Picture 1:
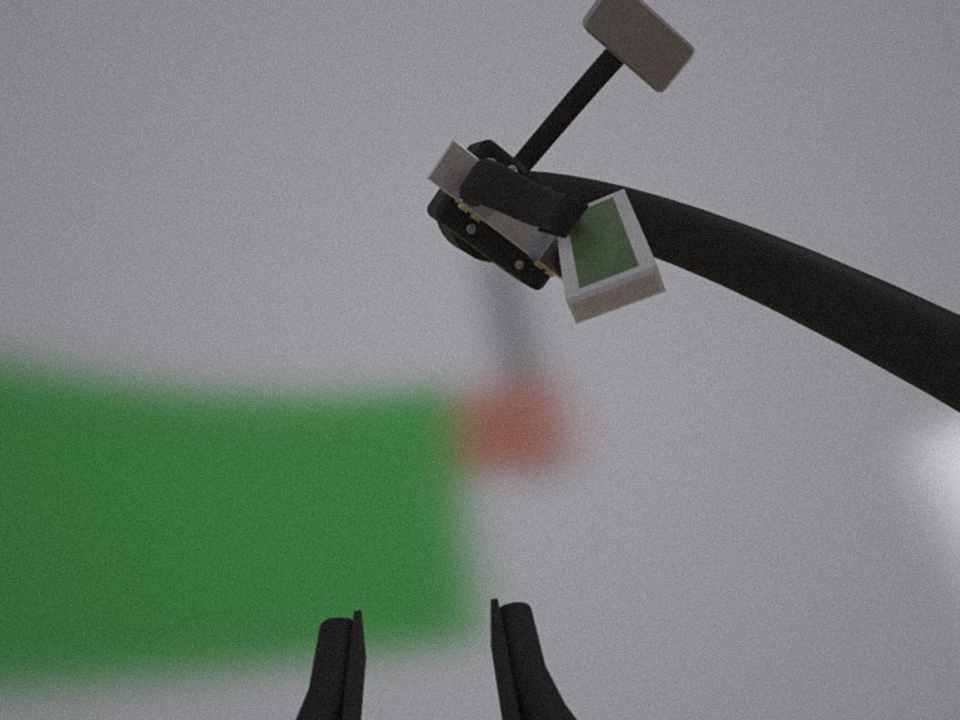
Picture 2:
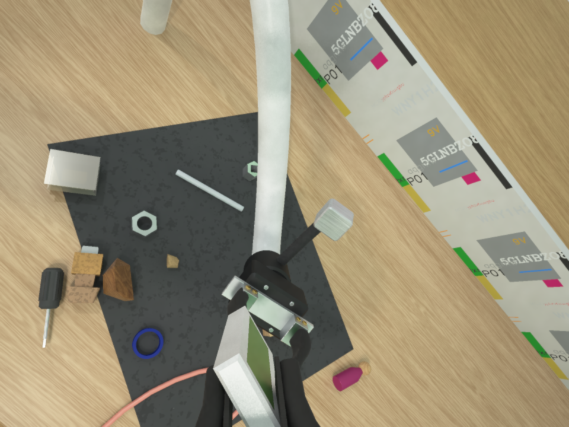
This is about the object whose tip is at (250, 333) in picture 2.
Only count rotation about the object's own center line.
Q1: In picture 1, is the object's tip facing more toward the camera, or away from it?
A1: toward
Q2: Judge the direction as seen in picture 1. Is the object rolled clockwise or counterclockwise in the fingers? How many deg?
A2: 26.6° clockwise
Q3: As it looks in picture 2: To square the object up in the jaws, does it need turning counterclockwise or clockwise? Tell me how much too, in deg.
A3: 26.6° clockwise
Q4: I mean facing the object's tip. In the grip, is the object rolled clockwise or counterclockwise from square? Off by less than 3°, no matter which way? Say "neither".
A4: clockwise
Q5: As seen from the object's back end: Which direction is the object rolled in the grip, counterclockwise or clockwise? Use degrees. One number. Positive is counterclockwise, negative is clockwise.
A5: 26.6
